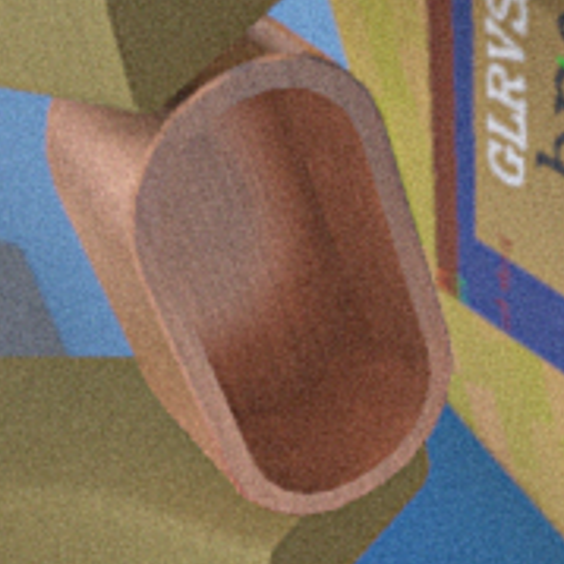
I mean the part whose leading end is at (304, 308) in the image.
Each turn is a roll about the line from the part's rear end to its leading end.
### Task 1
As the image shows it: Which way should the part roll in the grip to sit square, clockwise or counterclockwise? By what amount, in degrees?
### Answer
Clockwise, 6.5 degrees
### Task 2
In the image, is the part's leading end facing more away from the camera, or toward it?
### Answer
Toward
